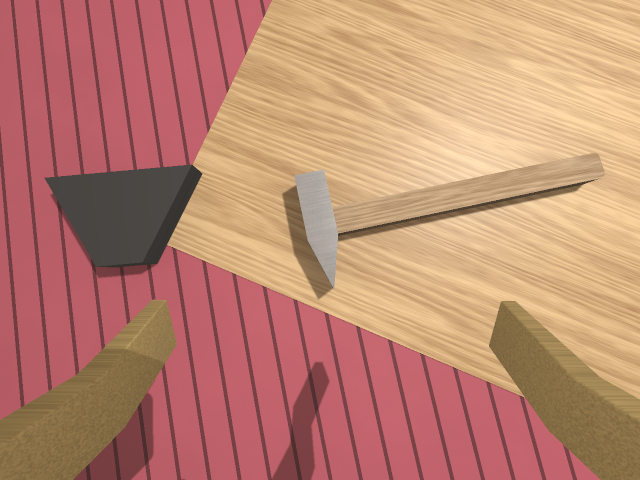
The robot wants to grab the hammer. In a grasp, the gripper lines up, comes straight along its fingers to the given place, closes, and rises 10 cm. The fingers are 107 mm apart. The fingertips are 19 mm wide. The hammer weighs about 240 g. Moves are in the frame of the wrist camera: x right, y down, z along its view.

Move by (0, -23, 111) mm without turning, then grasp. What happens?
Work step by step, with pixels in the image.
Open fingertips: (249, 246) and (403, 246)
Their height above the table: 9 mm
Way in: clear.
The fingers overlap it by 19 mm from their tips.
Width at the pads: 20 mm
Once gripped, the pads press on it about 5° from head-on.
Weight: about 240 g
Center of mass: (338, 217)
The pads can hold that.
Answer: It's held firmly, and lifts cleanly.
